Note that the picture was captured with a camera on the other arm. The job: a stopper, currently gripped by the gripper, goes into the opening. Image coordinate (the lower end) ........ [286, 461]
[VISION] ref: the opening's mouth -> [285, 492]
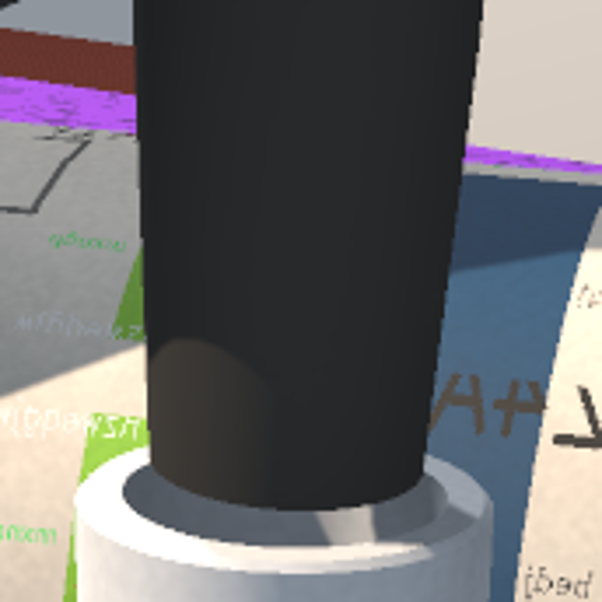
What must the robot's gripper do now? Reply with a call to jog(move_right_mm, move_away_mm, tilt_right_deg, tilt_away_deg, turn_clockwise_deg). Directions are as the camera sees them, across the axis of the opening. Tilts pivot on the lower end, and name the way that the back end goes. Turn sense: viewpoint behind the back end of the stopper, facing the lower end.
jog(0.0, 0.1, -2, 2, 0)

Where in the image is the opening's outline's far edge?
[286, 442]

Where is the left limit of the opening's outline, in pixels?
[122, 488]

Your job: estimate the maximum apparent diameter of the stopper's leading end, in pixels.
274 px

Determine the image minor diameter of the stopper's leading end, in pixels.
94 px

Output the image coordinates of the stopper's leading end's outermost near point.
[285, 510]

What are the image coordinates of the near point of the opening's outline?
[284, 547]

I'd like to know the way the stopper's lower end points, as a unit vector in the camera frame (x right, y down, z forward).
[-0.07, 0.87, 0.50]

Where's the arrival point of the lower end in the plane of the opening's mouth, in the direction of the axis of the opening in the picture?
[286, 493]
